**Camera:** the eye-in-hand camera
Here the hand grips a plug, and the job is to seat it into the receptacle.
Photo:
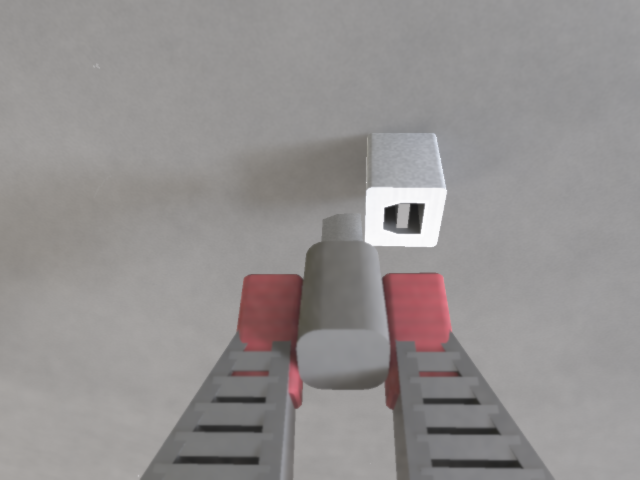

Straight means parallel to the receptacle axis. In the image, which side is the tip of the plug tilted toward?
Left

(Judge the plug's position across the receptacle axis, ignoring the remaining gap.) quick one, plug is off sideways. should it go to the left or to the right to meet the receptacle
to the right

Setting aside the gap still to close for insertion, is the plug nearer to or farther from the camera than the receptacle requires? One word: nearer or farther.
farther

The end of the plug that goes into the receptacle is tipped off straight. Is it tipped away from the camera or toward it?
away

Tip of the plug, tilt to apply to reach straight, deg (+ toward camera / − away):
11°

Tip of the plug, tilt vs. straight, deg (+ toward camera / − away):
-11°
